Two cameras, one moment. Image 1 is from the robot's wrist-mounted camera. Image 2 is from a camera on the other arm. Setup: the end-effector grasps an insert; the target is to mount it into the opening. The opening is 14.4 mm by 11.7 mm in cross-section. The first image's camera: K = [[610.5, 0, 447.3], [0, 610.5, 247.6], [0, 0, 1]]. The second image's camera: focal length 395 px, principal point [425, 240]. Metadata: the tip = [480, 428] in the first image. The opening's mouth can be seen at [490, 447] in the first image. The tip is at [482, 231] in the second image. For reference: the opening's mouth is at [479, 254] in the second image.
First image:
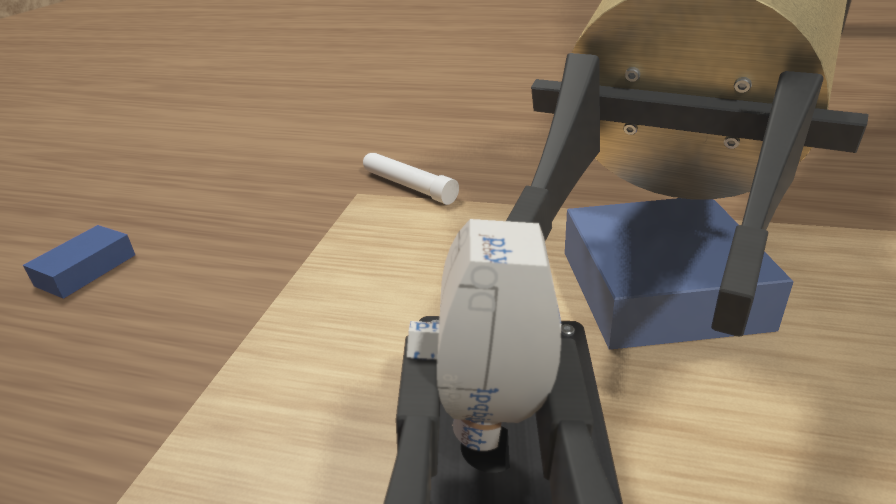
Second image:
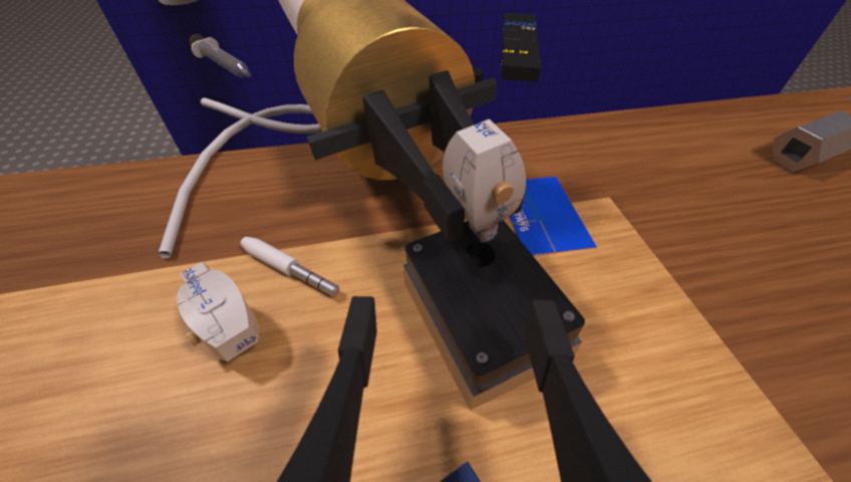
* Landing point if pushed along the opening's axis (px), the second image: [481, 246]
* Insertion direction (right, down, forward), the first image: [-0.01, 0.84, 0.55]
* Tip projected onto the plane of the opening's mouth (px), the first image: [478, 459]
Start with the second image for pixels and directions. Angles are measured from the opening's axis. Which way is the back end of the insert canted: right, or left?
It's canted left.
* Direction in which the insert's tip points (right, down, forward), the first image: [-0.06, 0.83, 0.55]
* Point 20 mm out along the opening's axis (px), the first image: [494, 388]
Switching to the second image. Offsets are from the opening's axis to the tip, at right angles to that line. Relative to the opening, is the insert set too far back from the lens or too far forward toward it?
Too far back from the lens, 4.7 mm.
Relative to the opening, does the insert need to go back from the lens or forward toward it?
Forward toward the lens, 4.7 mm.
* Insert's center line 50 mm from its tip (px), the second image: [483, 137]
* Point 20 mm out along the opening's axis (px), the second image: [482, 224]
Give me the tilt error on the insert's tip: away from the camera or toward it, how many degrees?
Away from the camera, 1.6°
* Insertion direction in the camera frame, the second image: [0.06, 0.64, 0.77]
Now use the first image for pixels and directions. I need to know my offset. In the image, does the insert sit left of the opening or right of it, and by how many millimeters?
Left of it, 2.6 mm
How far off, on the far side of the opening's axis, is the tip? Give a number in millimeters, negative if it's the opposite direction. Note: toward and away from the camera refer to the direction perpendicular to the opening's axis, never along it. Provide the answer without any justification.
-3.9
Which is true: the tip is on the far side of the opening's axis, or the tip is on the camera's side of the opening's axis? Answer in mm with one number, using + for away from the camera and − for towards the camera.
-3.9
